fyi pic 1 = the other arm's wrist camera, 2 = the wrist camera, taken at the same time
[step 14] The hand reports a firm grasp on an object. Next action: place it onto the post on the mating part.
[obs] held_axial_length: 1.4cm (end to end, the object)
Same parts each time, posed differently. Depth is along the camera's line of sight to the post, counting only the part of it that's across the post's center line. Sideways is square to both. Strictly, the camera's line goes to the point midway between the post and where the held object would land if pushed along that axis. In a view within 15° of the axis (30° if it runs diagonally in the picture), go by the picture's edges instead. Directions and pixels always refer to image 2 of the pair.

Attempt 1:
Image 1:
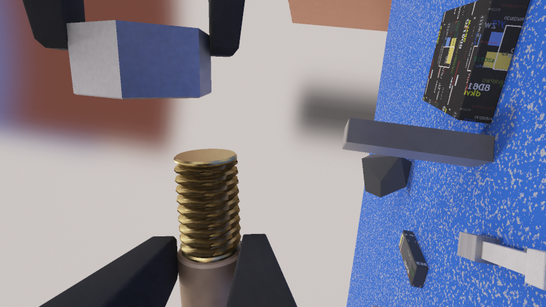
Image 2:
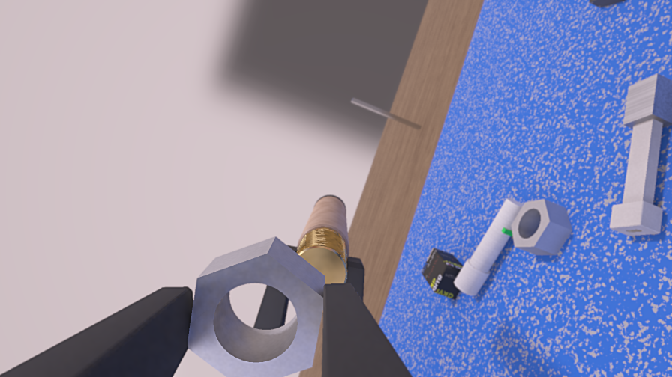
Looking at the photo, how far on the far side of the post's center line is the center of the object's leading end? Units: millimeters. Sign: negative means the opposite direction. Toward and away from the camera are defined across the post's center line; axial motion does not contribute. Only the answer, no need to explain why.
4.4

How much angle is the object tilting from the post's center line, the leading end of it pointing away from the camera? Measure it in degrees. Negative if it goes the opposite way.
-1

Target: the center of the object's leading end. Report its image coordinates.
(265, 296)

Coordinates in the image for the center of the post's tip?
(318, 273)

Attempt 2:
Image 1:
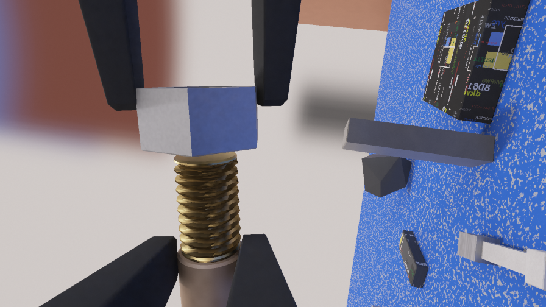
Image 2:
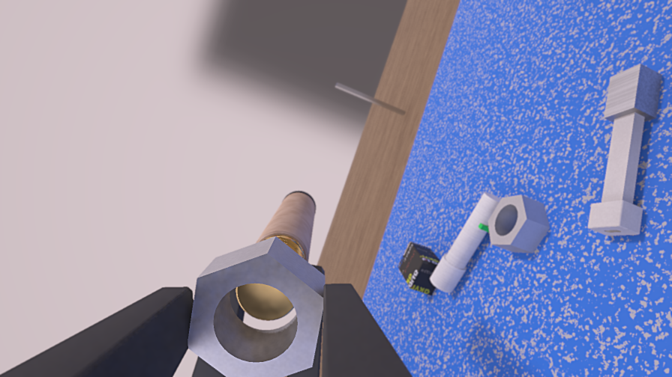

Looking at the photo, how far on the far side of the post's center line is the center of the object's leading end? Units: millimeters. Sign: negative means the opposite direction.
0.0

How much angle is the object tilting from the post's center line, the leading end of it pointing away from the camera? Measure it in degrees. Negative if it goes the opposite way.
0

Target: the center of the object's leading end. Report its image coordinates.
(265, 296)

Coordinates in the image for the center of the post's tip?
(267, 291)

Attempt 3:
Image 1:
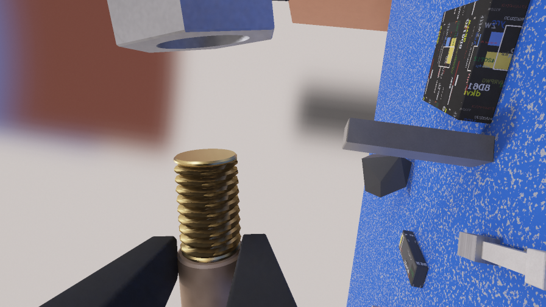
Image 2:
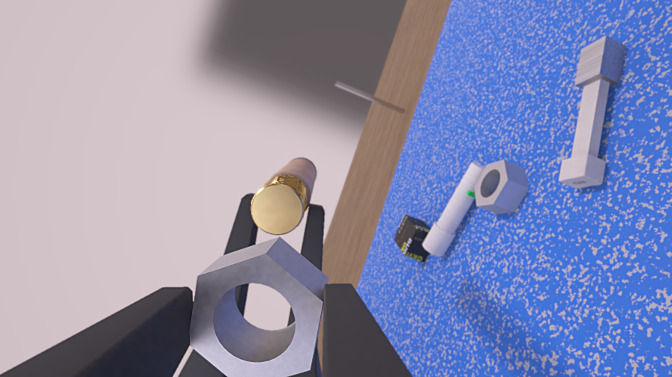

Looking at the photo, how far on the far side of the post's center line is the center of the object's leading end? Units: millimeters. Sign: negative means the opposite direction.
14.1

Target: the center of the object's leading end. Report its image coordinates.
(269, 296)

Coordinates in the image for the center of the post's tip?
(277, 209)

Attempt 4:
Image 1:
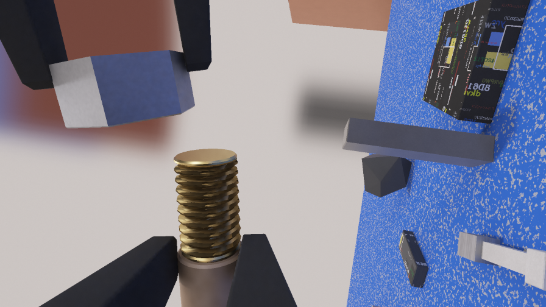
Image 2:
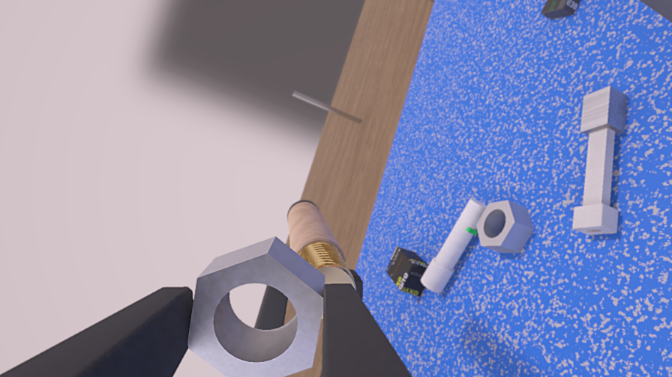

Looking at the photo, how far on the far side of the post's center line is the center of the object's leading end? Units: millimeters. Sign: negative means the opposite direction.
-5.4

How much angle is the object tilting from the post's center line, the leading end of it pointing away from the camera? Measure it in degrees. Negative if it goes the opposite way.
0

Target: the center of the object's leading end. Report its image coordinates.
(265, 296)

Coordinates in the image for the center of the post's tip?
(328, 293)

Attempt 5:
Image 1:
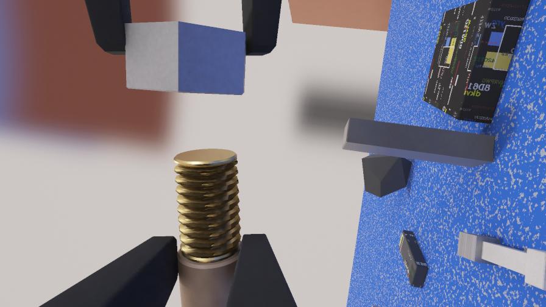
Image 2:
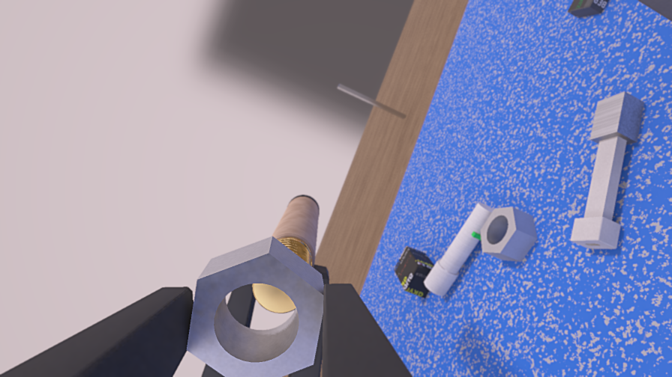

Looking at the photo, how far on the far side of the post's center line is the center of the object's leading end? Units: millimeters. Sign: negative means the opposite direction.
-3.0

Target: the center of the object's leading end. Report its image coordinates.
(262, 296)

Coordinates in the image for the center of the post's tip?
(280, 287)
